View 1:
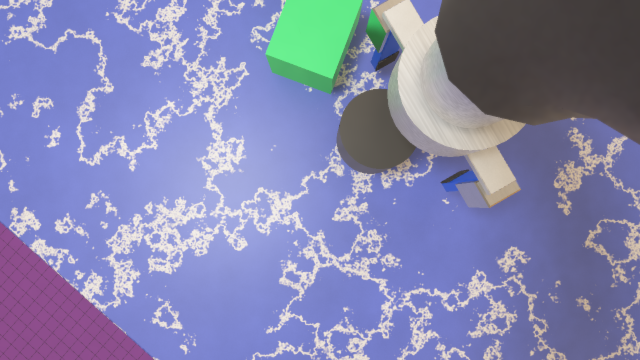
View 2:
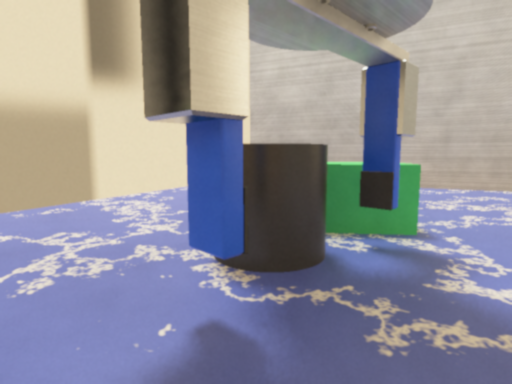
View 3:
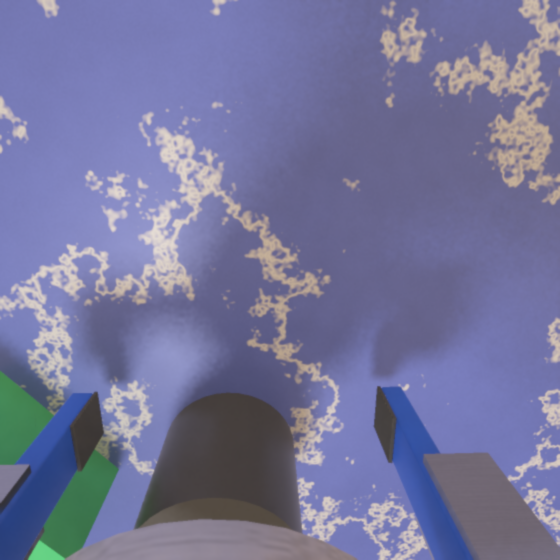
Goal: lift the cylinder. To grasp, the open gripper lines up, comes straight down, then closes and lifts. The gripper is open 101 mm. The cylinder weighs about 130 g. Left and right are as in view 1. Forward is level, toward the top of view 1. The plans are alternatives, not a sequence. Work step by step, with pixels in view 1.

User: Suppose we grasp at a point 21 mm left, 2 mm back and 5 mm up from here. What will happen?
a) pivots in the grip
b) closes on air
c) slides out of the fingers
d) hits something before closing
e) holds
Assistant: Open fingertips: [359, 66] and [424, 178]
Their height above the table: 27 mm
Way in: clear.
The fingers overlap it by 28 mm from their tips.
Width at the pads: 54 mm
Once gripped, the pads press on it about 15° from head-on.
Weight: about 130 g
Center of mass: [374, 134], 17 mm horizontally from the middle of where it's gripped
The pads can hold that.
Answer: e

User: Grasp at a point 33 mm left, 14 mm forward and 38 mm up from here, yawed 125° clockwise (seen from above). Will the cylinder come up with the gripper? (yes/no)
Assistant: Open fingertips: [310, 84] and [454, 97]
Their height above the table: 61 mm
Way in: clear.
Between the pads: nothing. They close 5 mm short of it.
Answer: no
